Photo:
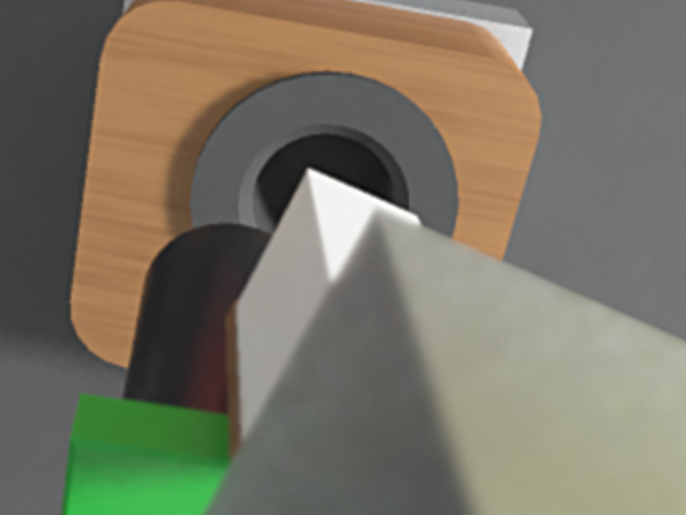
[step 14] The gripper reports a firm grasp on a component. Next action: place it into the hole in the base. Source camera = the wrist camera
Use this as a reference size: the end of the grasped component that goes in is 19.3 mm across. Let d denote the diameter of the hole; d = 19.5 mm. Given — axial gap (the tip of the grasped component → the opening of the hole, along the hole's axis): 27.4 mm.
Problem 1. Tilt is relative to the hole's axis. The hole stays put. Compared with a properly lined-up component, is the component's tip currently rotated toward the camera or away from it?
The tip is rotated 6° toward the camera.

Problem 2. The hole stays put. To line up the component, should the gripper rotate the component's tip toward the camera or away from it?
Rotate the tip 6° away from the camera.

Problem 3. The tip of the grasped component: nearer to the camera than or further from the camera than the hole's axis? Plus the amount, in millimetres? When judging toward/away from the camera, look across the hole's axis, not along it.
Further, 1 mm

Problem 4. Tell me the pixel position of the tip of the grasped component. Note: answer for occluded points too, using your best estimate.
(227, 289)

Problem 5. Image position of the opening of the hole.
(323, 207)

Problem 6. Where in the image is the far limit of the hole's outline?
(318, 272)

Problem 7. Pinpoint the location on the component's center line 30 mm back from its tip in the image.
(217, 453)

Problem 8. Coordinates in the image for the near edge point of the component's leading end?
(229, 230)

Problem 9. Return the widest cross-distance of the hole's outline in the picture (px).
144 px

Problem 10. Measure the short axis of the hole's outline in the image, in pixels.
134 px

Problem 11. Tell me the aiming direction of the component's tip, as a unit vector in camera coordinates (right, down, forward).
[0.04, -0.52, 0.85]

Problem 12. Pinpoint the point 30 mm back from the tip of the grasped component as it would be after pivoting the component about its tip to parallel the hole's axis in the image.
(207, 424)

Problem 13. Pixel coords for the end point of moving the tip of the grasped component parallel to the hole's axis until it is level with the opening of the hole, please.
(239, 206)
